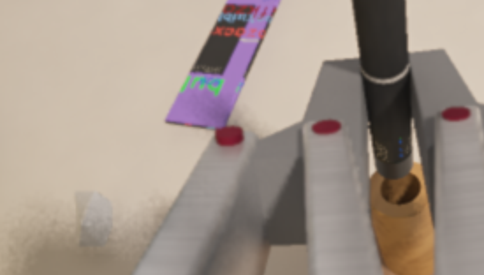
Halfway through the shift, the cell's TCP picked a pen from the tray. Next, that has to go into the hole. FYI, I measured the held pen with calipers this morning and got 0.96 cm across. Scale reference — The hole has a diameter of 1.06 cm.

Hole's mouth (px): (400, 187)
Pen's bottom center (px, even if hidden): (394, 164)
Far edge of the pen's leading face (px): (391, 151)
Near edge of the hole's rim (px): (404, 204)
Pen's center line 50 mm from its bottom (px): (382, 36)
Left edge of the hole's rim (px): (380, 191)
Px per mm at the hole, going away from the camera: 3.2
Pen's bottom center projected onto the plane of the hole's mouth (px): (399, 190)

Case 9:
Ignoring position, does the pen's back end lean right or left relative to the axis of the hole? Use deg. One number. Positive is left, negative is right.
-3

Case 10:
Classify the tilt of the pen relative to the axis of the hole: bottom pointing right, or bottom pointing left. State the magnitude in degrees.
Left, 3°

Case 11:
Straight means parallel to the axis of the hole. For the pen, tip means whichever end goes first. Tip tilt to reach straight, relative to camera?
7° toward the camera.

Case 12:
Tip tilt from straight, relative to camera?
7° away from the camera.

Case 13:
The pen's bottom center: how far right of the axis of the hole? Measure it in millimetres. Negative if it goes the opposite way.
-0.4

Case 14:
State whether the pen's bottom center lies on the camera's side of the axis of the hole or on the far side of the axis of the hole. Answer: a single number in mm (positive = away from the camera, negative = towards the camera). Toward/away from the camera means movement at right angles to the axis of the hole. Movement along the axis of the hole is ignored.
-0.6
